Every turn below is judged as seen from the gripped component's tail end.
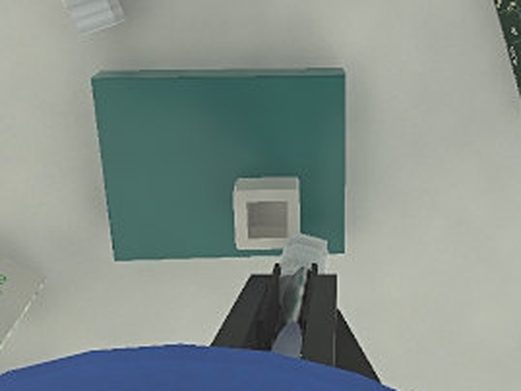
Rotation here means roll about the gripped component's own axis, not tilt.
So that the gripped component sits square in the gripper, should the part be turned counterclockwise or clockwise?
counterclockwise

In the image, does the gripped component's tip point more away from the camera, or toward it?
away

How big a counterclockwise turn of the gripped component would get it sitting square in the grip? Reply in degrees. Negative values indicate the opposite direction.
15.8
